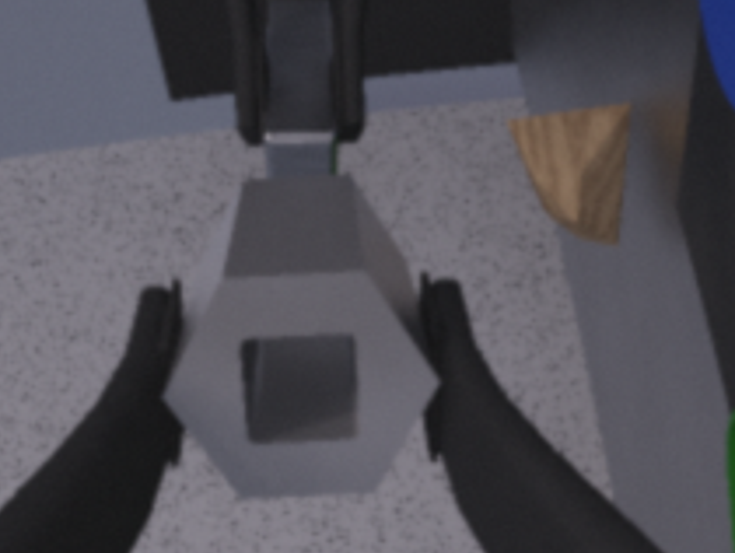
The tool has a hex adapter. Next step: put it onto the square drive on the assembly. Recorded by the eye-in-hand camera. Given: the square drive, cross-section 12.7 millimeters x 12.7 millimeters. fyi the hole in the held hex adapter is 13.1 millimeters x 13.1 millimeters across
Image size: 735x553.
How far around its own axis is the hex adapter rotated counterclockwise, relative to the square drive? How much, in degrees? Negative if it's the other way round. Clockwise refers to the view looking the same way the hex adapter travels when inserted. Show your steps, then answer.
Across its leading end, its midline runs from (204, 269) to (399, 259)
Matched to the square drive, that would run from (204, 267) to (399, 261)
So it's rolled about 1° counterclockwise
Final answer: 1
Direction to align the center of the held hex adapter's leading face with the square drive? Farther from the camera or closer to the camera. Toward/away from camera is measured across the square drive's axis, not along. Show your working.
Leading end at (301, 264), square drive at (301, 167)
Gap along the axis ≈ 33.3 mm
Pushed straight on, it lands at (300, 146)
Its miss has a component of 20.5 px closer to the camera
Scale that way ≈ 4.81 px/mm
Offset = 20.5 / 4.81 = 4.3 mm
Final answer: farther
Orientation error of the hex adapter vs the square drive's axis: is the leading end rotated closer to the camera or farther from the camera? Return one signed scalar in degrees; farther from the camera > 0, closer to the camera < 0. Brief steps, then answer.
If it were straight, the hex adapter would be seen about 38° from end-on
It's seen about 17° from end-on
Its tail end leans 38 - 17 = 21° closer to the camera, so its leading end points farther from the camera
Final answer: 21
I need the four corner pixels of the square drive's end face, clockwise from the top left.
(269, 142), (331, 140), (332, 191), (272, 193)
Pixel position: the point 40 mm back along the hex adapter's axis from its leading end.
(300, 362)
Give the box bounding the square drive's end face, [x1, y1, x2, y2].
[269, 140, 332, 193]
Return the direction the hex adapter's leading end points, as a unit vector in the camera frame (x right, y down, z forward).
[-0.03, -0.35, 0.94]
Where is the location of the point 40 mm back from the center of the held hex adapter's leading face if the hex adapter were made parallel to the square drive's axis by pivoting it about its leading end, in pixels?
(304, 458)
